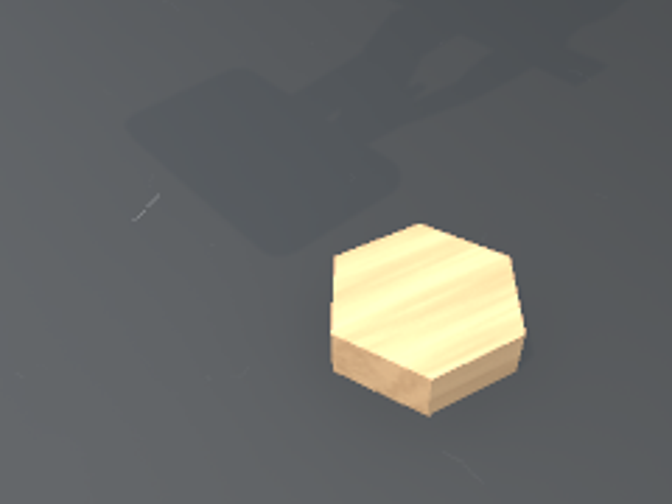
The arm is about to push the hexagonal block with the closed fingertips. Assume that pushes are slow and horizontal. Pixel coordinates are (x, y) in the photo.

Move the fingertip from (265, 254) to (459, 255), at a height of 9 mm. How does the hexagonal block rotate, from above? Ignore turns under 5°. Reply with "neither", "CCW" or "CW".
CW
